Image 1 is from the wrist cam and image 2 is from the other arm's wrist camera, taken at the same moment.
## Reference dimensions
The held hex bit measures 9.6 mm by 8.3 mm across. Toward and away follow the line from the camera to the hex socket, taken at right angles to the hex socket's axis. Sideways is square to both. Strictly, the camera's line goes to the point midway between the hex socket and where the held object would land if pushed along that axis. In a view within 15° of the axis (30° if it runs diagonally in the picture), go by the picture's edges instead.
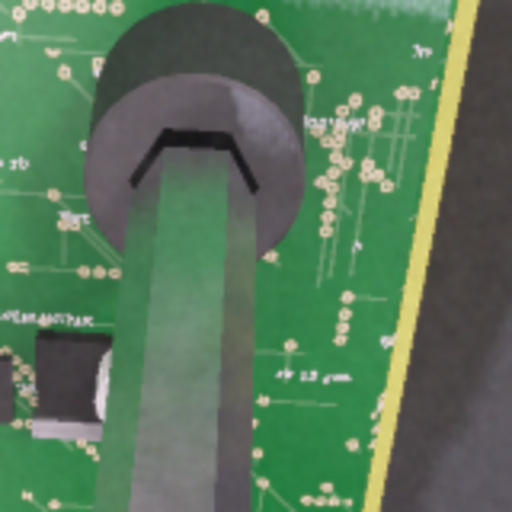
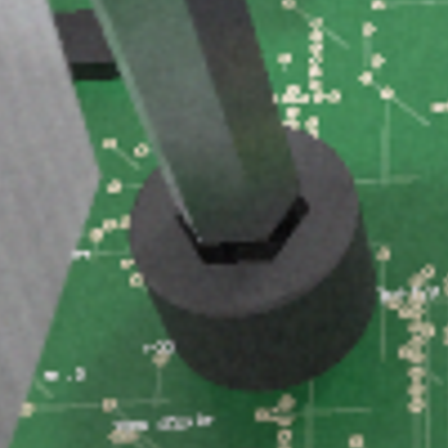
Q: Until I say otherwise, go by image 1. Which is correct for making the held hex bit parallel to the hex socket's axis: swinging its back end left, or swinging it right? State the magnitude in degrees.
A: 0.2 degrees right
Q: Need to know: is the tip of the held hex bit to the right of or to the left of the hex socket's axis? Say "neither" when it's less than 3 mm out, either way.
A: neither
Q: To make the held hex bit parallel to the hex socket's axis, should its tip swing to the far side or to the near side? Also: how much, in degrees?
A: 0.7 degrees to the far side
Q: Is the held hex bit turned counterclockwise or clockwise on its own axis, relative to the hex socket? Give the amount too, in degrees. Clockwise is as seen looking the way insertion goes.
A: 0.0 degrees
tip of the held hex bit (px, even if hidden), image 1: (193, 195)
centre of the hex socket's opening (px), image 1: (193, 184)
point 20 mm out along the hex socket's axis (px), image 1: (184, 332)
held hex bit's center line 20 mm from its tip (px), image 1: (183, 349)
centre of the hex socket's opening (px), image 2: (242, 212)
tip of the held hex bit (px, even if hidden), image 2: (238, 197)
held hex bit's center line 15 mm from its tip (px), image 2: (196, 79)
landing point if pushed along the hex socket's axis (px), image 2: (243, 211)
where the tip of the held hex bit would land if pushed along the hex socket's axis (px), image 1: (194, 182)
